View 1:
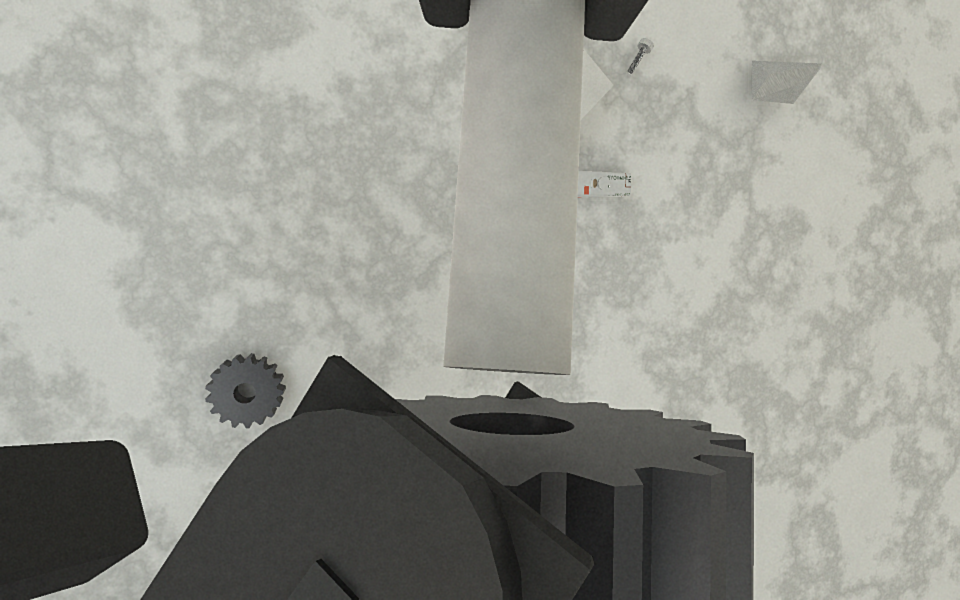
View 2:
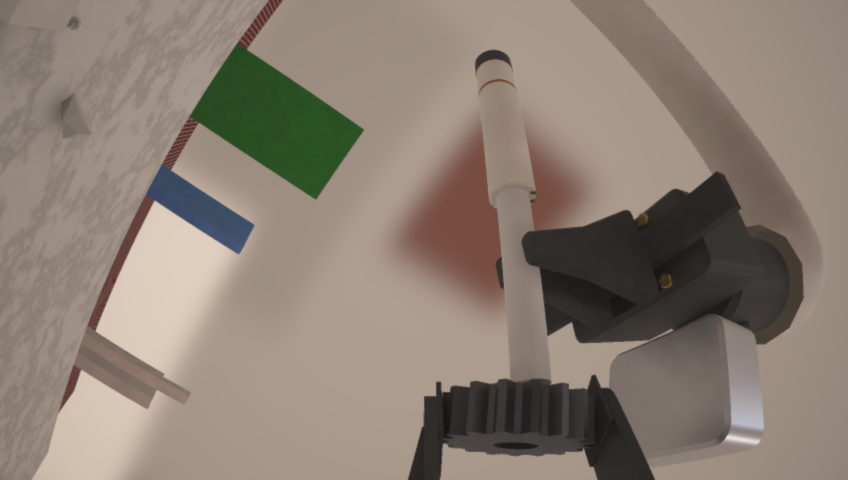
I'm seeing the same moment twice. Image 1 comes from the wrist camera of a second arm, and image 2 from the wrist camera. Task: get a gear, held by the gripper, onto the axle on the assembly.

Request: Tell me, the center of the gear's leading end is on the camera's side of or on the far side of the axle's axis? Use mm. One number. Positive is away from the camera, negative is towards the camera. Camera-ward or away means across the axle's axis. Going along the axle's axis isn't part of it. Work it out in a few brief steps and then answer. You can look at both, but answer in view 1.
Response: View 1: leading end at [511, 422], axle at [506, 371]
View 2: leading end at [518, 401], axle at [531, 384]
Let g be the gap along the axis, d the offset away from view 1's camera, and s the offset to the right in view 1
s ≈ 0.7 mm
In view 1 it looks 4.8 mm out along the axis: 1.0 g + 0.02 d = 4.8
In view 2 it looks -3.7 mm across the axis (right is positive): -0.85 d - 0.53 s = -3.7
Solving: g = 4.7 mm, d = 3.9 mm
So: 3.9

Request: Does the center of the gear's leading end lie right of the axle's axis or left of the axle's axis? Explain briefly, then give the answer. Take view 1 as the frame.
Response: Leading end at [511, 422], axle at [506, 371]
Gap along the axis ≈ 4.7 mm
Pushed straight on, it lands at [514, 372]
Its miss has a component of 7.9 px right
Scale that way ≈ 10.93 px/mm
Offset = 7.9 / 10.93 = 0.7 mm
So: Right

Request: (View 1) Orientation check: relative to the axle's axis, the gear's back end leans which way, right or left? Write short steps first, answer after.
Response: Leading end at [511, 422]
10 mm back along its center line: [508, 531]
If it were straight, that would be at [505, 534]
The difference has a component of 3.1 px right
At about 10.9 px/mm, that's 3.1 / 10.9 = 0.3 mm
Its back end leans asin(0.3 / 10) = 2° that way, so its leading end points left
So: Right

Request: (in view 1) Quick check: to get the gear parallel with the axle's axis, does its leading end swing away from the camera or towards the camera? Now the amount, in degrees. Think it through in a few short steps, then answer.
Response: If it were straight, the gear would be seen about 94° from end-on
It's seen about 100° from end-on
Its back end leans 100 - 94 = 6° away from the camera, so its leading end points towards the camera
So: Away, 6 degrees
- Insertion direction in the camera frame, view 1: [0.06, -0.99, 0.15]
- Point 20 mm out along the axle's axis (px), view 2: [535, 457]
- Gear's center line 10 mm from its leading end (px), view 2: [516, 437]
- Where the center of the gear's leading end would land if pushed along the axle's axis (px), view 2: [517, 384]

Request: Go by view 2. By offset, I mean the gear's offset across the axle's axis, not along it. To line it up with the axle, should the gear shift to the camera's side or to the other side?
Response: the other side

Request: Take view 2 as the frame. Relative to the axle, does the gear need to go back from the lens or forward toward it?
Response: Back from the lens, 1.4 mm.
